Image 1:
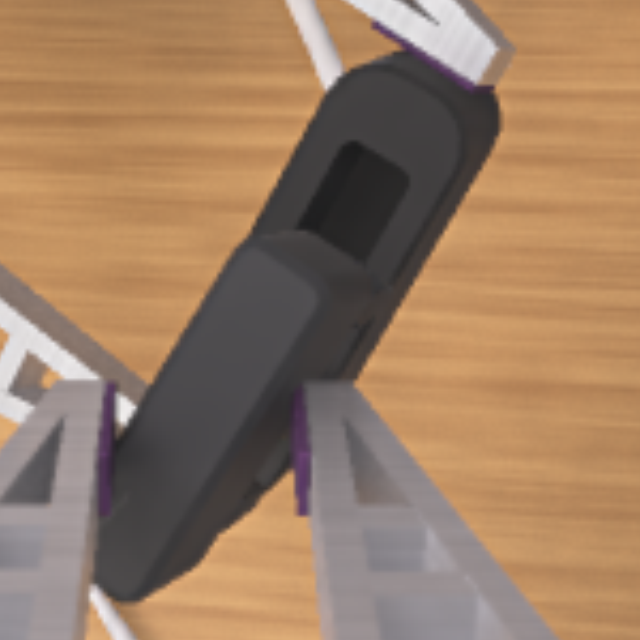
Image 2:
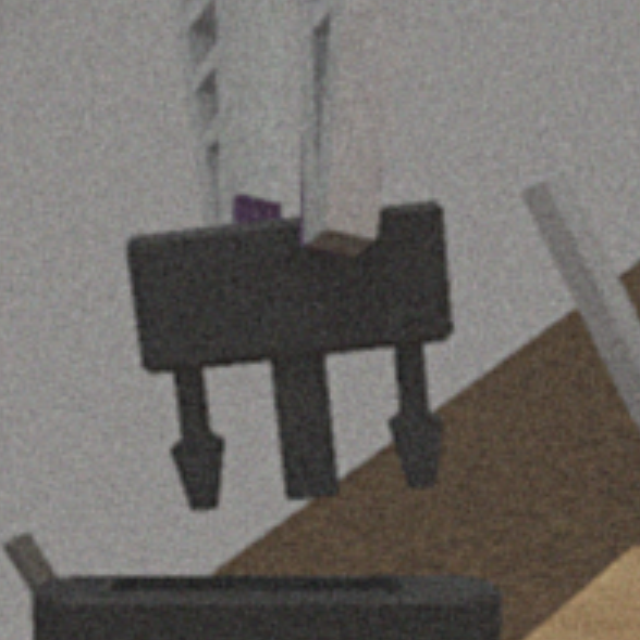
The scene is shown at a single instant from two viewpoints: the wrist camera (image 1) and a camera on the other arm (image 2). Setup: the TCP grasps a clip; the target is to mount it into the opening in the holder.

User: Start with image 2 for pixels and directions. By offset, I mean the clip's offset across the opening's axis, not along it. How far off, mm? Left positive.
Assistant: -6.9 mm
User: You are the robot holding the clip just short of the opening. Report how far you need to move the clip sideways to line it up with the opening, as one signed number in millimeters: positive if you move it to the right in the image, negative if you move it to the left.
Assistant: -6.9 mm
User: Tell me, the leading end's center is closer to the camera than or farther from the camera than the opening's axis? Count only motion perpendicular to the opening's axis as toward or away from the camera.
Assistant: farther
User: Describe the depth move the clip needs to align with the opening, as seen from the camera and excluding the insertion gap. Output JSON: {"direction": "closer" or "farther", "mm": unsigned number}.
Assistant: {"direction": "closer", "mm": 5.7}
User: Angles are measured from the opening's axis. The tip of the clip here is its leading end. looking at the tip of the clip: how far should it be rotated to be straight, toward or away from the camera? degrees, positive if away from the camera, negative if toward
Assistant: -5.4°
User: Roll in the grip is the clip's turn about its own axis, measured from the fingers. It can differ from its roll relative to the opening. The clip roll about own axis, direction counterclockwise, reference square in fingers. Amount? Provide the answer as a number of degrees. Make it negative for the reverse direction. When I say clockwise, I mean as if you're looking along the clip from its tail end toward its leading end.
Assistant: -32.5
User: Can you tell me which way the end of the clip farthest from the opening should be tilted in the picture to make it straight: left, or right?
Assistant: Right
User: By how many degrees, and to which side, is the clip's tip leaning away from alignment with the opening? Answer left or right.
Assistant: 6.5 degrees, right
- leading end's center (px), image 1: (295, 383)
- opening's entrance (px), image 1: (308, 284)
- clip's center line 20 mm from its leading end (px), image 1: (235, 406)
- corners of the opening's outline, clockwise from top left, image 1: (347, 135), (415, 176), (271, 426), (207, 385)
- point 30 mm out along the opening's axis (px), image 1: (226, 347)
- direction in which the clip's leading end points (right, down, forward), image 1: [0.34, -0.07, 0.94]
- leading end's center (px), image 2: (312, 493)
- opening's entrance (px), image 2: (256, 584)
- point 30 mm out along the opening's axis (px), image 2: (256, 337)
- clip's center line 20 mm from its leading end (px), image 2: (295, 333)
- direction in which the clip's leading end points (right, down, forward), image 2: [0.11, 0.96, 0.24]
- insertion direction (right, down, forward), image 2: [0.00, 0.99, 0.15]
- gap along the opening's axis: 10.7 mm
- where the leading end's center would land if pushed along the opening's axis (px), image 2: (312, 577)
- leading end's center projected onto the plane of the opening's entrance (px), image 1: (320, 359)
